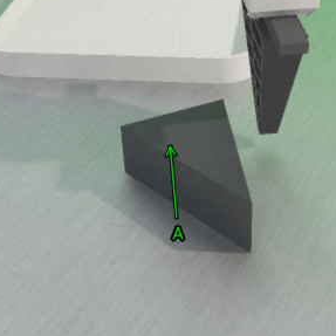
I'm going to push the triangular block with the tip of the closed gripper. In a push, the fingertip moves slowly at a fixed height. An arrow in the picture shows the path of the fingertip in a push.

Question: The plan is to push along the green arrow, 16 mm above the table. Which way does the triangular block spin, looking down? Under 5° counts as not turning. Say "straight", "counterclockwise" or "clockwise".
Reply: clockwise

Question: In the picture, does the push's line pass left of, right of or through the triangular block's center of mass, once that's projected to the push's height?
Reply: Left of it

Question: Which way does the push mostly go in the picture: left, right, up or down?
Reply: up

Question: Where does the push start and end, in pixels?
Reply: From [176, 217] to [170, 146]
